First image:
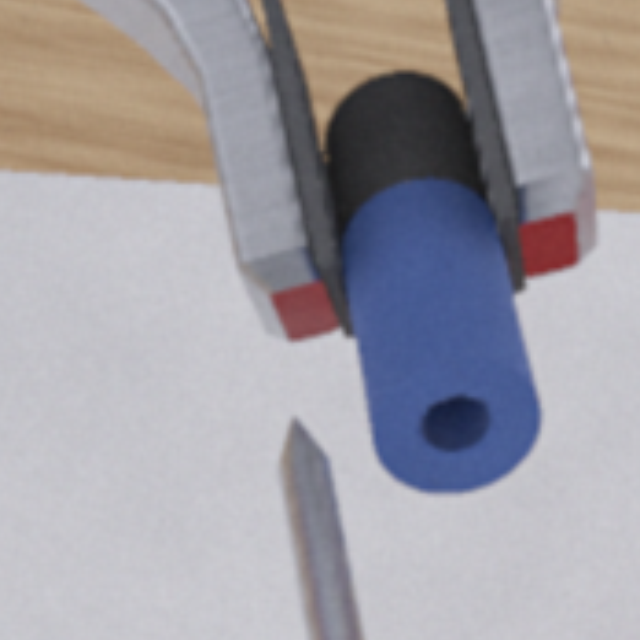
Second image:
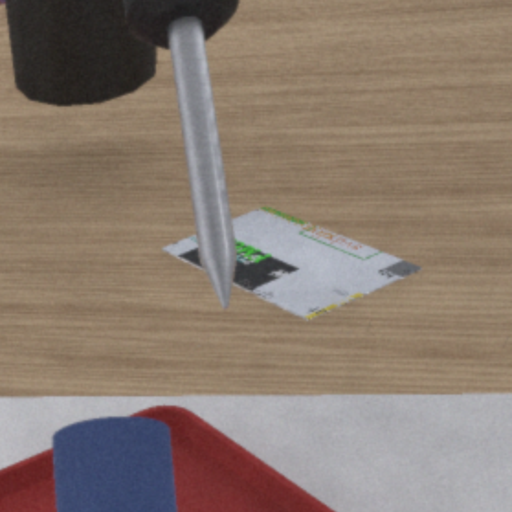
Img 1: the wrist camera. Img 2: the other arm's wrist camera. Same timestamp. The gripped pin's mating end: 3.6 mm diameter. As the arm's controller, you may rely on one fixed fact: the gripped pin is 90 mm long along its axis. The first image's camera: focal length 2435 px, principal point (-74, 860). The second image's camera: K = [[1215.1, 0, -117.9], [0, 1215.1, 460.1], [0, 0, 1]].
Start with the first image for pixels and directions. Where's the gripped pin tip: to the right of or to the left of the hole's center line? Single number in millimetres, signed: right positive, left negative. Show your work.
Tip at (294, 419), hole at (456, 428)
Gap along the axis ≈ 9.3 mm
Pushed straight in, it lands at (284, 340)
Its miss has a component of 155.3 px left
Scale that way ≈ 14.42 px/mm
Offset = 155.3 / 14.42 = 10.8 mm
Final answer: -10.8

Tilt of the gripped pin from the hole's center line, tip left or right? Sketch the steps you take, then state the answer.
Tip at (294, 419)
20 mm back along its center line: (330, 612)
If it were straight, that would be at (319, 613)
The difference has a component of 10.9 px right
At about 16.48 px/mm, that's 10.9 / 16.48 = 0.7 mm
Its rear end leans asin(0.7 / 20) = 2° that way, so its tip points left
Final answer: left

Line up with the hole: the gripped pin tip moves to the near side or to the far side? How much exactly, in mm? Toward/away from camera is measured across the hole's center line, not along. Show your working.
The first image: tip at (294, 419), hole at (456, 428)
The second image: tip at (225, 307), hole at (110, 434)
Let g be the gap along the axis, d the offset away from the first image's camera, and s the offset to the right in the first image
s ≈ -10.8 mm
In the first image it looks -3.1 mm out along the axis: 0.61 g + 0.79 d + 0.04 s = -3.1
In the second image it looks 11.5 mm out along the axis: 0.95 g - 0.3 d + 0.04 s = 11.5
Solving: g = 9.2 mm, d = -10.5 mm
Final answer: 10.5 mm to the far side
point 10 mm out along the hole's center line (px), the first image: (474, 514)
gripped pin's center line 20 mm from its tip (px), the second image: (199, 129)
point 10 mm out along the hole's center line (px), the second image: (103, 345)
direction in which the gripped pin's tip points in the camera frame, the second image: [0.05, 0.95, -0.30]
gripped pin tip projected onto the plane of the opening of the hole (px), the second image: (235, 397)
